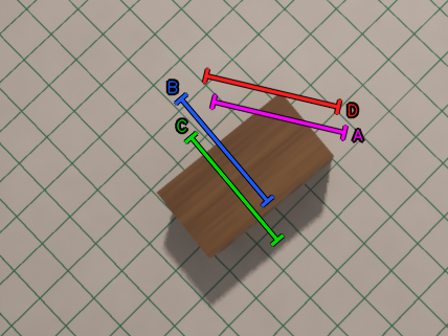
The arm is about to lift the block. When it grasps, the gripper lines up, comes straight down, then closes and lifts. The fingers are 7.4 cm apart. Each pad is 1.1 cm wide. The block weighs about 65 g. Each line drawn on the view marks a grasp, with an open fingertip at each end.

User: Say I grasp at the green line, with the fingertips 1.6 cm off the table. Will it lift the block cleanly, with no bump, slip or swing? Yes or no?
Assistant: Yes
